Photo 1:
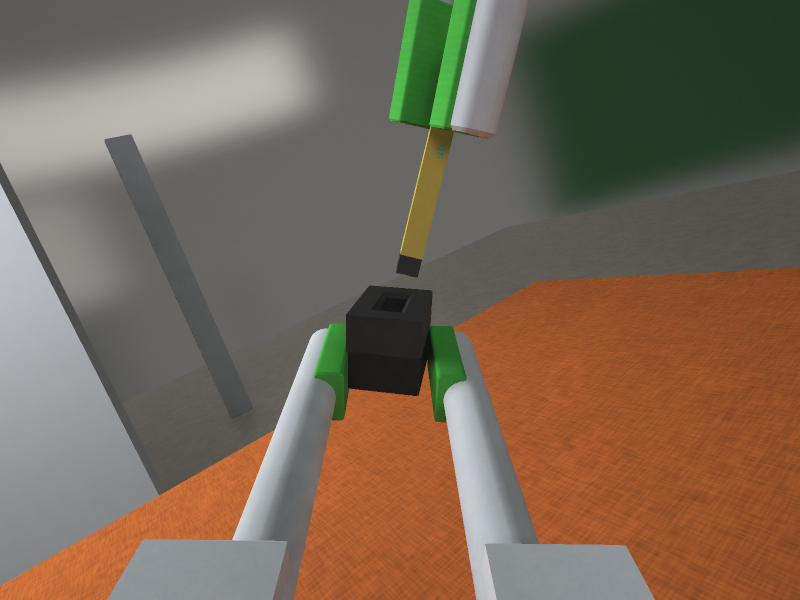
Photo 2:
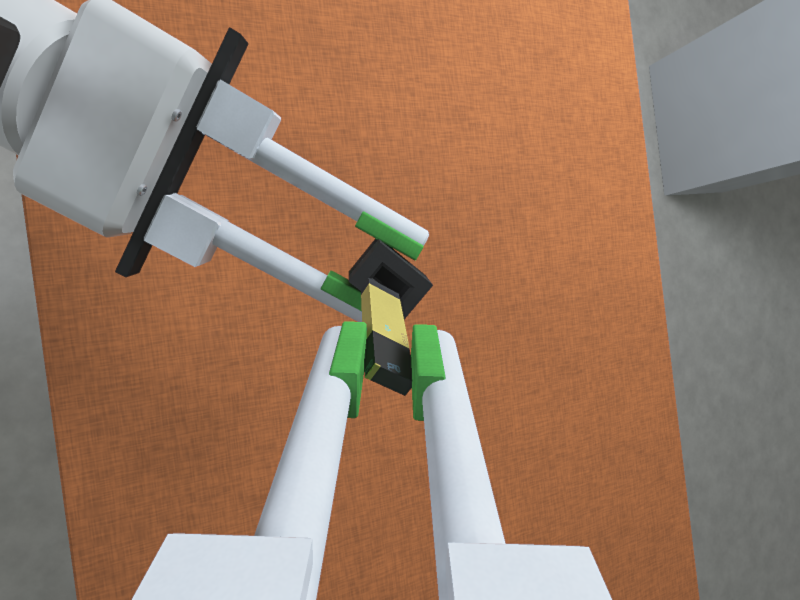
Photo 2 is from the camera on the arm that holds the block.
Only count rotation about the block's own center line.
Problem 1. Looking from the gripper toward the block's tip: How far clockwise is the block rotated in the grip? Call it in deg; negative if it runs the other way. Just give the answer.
30.4

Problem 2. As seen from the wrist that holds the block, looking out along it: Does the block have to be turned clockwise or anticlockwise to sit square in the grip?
Anticlockwise

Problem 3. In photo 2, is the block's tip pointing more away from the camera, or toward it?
Away

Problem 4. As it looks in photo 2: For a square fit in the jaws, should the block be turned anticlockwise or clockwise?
Anticlockwise
